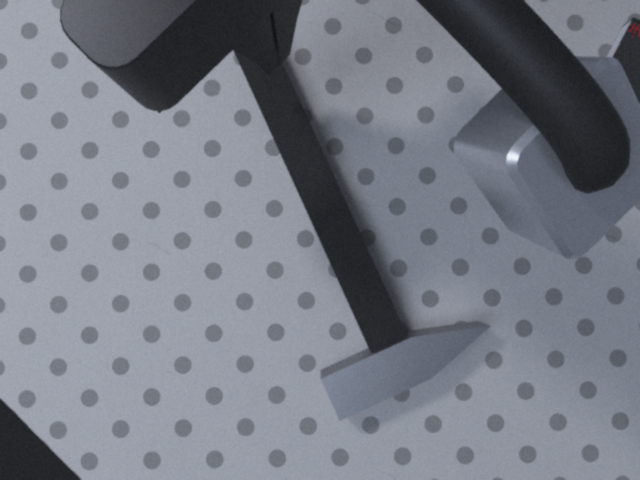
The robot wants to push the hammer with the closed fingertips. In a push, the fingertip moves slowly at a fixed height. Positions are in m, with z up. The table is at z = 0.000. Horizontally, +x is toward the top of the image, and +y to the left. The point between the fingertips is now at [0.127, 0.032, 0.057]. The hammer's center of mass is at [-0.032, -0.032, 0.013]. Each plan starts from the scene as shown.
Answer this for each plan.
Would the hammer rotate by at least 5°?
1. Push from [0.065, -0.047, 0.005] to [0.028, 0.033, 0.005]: Yes
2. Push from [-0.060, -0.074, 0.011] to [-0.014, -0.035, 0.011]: Yes
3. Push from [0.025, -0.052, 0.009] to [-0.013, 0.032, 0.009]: Yes
